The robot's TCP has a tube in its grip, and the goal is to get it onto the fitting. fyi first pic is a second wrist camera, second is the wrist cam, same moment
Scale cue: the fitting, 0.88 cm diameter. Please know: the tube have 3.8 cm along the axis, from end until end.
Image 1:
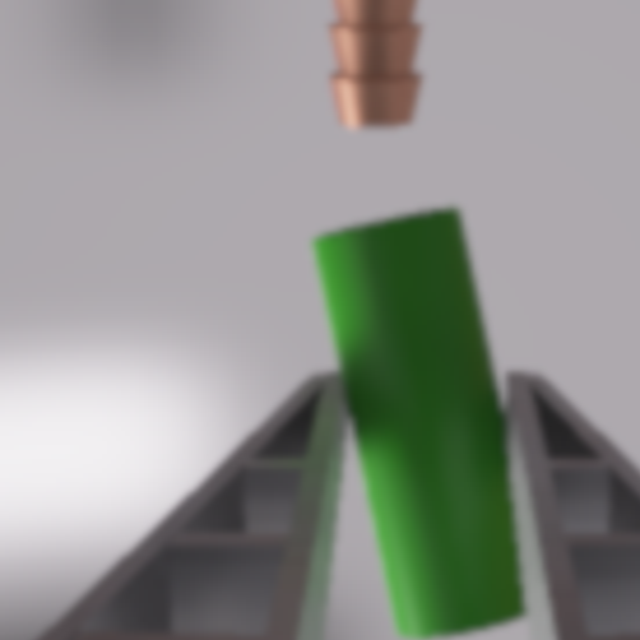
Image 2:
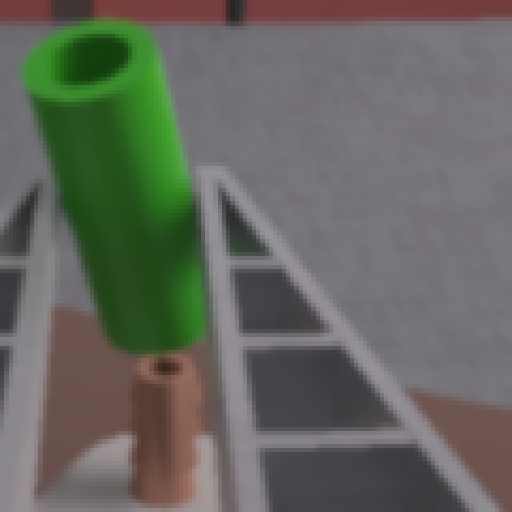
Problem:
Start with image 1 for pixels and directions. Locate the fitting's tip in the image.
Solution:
(376, 121)
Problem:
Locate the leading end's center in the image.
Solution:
(385, 222)
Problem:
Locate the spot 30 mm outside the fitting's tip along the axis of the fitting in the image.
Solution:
(379, 425)
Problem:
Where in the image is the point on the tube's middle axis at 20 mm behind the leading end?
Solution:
(430, 433)
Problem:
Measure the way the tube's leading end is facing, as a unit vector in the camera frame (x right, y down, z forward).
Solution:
[-0.21, -0.98, -0.04]
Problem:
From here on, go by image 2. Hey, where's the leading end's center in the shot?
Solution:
(160, 314)
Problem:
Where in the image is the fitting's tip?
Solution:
(165, 367)
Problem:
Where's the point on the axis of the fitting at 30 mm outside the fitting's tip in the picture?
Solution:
(169, 143)
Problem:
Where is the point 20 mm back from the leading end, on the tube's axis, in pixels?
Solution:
(124, 188)
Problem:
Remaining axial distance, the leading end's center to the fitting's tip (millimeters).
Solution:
9.0 mm
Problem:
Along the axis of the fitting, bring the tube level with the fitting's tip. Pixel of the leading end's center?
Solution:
(159, 378)
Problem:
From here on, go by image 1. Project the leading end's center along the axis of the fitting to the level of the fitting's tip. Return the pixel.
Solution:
(384, 126)
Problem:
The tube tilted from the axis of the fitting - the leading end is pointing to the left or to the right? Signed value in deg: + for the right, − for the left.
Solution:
-12
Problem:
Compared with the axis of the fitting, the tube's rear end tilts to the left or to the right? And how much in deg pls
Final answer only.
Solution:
12° right
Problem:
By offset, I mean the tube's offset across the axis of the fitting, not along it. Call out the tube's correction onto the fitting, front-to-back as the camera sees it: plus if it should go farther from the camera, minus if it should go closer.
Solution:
+2.6 mm
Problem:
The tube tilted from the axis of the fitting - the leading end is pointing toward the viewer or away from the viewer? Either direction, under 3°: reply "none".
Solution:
Away
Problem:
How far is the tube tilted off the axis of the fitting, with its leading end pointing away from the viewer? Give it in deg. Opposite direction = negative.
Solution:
+16
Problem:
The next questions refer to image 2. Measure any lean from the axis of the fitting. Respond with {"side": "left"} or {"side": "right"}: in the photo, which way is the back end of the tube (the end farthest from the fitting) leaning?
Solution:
{"side": "left"}
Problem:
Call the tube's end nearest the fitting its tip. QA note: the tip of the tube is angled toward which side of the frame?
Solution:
Right
